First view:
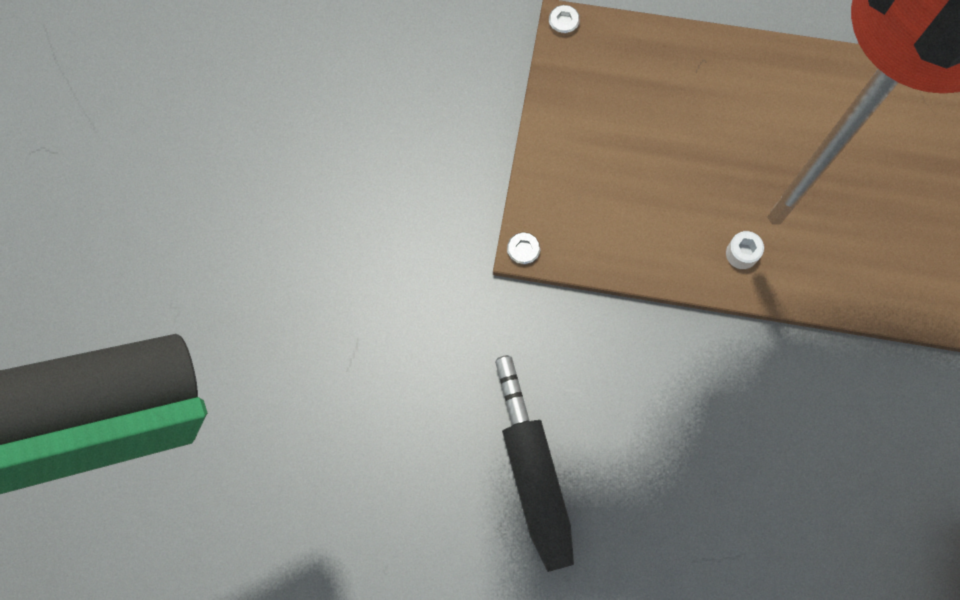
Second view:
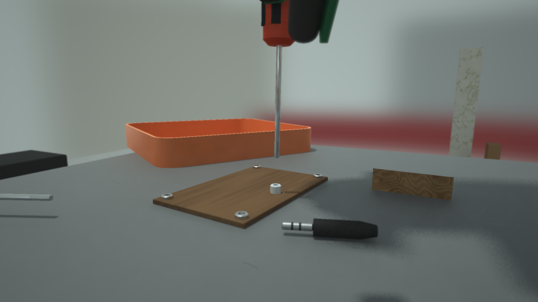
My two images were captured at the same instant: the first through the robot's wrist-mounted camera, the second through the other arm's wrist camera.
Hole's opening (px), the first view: (747, 246)
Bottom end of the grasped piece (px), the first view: (775, 217)
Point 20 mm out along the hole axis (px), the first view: (774, 210)
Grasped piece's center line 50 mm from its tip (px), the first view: (876, 90)
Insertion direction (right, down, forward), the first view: [0.02, 0.26, 0.96]
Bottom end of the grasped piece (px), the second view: (276, 157)
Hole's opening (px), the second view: (275, 184)
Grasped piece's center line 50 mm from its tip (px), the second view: (278, 72)
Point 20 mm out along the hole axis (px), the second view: (276, 152)
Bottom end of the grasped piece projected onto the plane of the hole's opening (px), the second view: (276, 184)
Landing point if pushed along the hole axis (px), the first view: (753, 246)
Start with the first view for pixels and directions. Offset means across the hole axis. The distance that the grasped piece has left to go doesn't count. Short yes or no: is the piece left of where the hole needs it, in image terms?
No
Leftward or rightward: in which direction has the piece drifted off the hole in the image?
Rightward
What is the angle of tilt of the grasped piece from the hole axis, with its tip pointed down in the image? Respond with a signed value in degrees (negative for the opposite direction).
-1
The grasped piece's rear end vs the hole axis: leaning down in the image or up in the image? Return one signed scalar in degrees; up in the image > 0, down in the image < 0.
-1
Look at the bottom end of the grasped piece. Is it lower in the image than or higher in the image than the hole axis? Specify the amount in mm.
Lower, 0.1 mm
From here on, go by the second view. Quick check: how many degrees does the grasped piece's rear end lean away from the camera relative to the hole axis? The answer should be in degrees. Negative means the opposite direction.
0
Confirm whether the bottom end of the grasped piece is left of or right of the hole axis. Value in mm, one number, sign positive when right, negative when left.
0.4
